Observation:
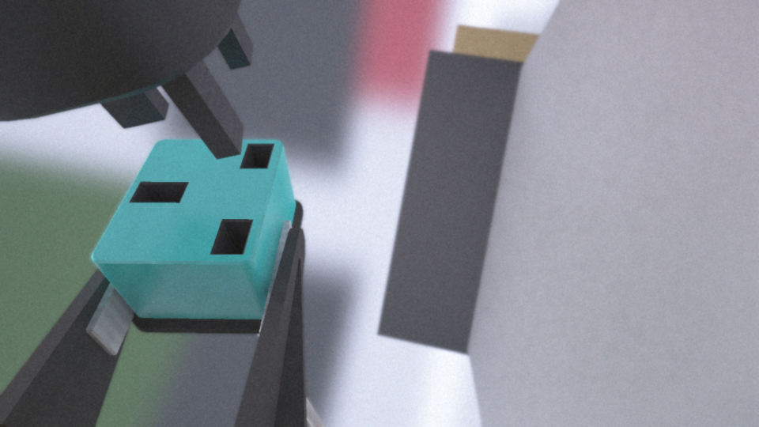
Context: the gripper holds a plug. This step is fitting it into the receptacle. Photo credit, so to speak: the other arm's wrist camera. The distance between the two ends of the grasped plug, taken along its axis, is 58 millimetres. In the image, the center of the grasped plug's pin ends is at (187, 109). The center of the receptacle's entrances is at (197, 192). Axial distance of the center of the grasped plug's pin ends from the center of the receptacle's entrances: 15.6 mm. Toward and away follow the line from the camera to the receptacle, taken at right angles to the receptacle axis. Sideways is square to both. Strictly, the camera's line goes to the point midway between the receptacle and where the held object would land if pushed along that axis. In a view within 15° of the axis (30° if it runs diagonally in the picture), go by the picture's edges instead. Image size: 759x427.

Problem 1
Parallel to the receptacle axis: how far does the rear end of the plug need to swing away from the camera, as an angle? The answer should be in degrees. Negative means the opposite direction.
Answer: 2.5
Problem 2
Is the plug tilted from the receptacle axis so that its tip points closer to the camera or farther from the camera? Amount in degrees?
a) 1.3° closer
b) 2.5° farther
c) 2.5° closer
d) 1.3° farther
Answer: b
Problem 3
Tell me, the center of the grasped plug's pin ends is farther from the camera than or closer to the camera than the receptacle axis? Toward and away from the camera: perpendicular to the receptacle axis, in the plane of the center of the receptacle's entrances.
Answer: farther
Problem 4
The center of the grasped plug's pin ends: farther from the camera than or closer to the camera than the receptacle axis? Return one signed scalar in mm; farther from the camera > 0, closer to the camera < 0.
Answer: 3.6
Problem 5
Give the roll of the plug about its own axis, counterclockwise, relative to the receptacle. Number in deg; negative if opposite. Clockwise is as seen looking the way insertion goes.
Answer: 5.6
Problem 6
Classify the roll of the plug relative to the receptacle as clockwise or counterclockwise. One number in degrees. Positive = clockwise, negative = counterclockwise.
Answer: -5.6
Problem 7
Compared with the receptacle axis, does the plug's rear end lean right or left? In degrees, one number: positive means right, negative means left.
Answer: -13.4
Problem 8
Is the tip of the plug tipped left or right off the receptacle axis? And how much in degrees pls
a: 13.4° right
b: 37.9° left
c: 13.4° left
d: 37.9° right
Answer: a
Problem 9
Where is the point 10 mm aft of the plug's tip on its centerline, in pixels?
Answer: (153, 63)
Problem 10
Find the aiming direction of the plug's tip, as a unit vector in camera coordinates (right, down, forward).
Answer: [0.19, 0.54, 0.82]
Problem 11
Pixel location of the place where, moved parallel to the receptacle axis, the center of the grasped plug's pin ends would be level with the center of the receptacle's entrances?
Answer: (212, 174)
